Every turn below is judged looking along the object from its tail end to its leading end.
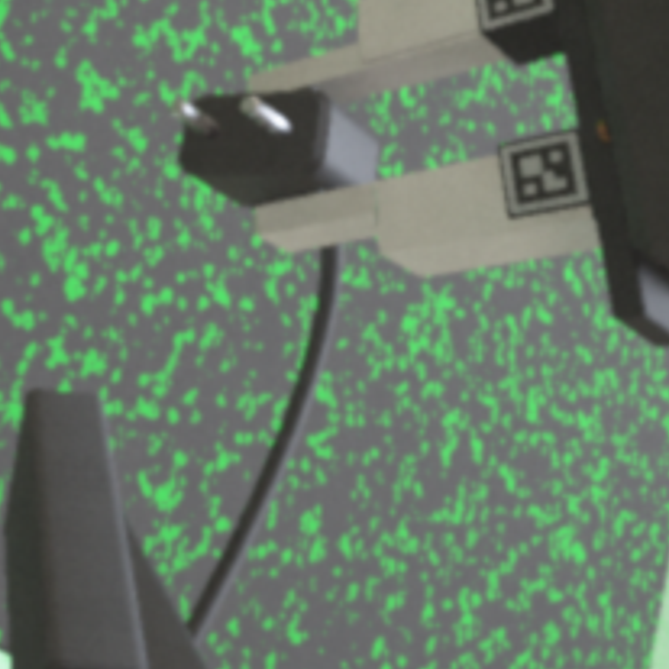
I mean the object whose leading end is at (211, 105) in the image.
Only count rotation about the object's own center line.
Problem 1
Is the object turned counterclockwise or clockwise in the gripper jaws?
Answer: counterclockwise
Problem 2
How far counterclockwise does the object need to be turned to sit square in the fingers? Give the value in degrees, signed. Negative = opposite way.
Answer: -12
